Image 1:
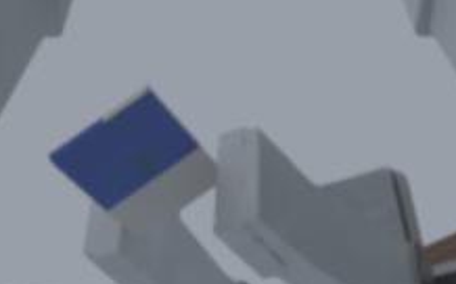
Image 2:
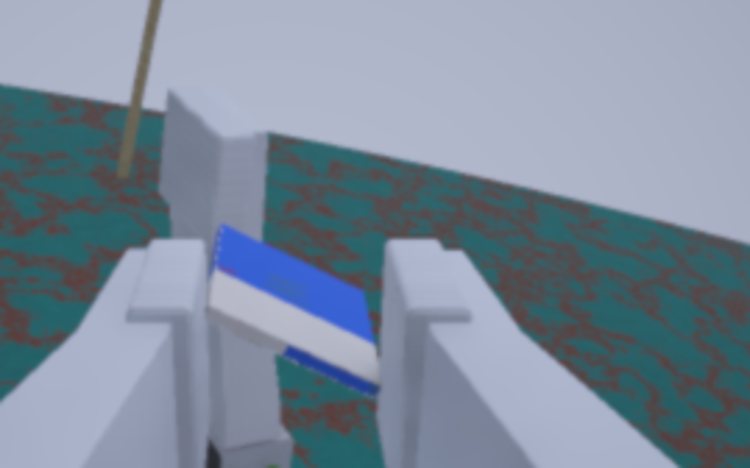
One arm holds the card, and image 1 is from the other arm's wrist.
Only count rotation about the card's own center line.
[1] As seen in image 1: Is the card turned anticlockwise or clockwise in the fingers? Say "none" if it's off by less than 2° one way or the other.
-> Anticlockwise
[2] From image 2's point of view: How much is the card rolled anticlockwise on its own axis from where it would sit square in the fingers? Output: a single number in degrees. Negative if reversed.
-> -27
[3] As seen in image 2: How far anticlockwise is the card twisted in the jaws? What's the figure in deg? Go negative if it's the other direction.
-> -27
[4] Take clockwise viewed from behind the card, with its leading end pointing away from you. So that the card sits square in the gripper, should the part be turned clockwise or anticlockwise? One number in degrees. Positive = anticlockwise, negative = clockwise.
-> 27
